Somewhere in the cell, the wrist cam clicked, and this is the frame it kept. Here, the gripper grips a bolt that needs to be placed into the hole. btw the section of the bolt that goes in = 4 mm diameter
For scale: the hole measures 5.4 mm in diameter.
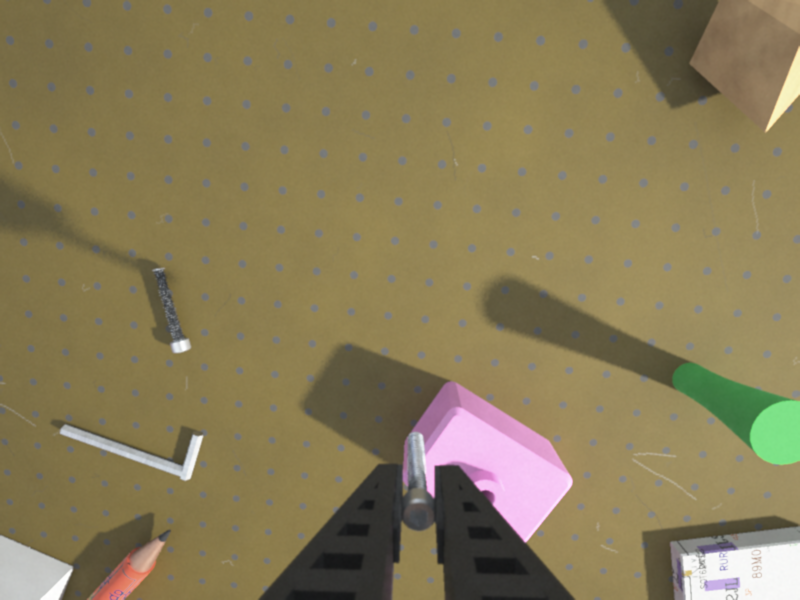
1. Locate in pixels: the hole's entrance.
x=485, y=498

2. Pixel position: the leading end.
x=415, y=438

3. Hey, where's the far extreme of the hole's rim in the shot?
x=486, y=506

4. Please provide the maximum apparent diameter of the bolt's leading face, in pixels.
15 px

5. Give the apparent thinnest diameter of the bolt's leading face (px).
15 px

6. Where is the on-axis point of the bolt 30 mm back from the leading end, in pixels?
x=418, y=515

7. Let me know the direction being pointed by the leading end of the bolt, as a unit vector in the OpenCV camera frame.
[0.02, -0.12, 0.99]

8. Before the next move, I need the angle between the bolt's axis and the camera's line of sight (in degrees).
25°

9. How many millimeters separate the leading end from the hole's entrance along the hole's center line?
21 mm

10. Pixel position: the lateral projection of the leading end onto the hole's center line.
x=498, y=550

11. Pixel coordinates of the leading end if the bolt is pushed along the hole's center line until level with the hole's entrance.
x=416, y=403

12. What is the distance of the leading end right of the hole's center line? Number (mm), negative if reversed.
-17

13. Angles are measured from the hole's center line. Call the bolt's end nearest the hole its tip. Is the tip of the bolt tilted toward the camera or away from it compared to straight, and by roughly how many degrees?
Away from the camera, 3°

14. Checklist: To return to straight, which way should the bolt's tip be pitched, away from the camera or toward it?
The tip should be pitched 3° toward the camera.

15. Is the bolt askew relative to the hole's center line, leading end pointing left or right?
Left

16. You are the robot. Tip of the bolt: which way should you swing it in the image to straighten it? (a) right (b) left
a

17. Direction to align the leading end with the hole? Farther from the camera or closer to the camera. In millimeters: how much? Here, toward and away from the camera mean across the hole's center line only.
Farther, 34 mm

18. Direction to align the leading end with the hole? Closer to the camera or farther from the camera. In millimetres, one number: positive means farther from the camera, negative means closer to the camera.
34
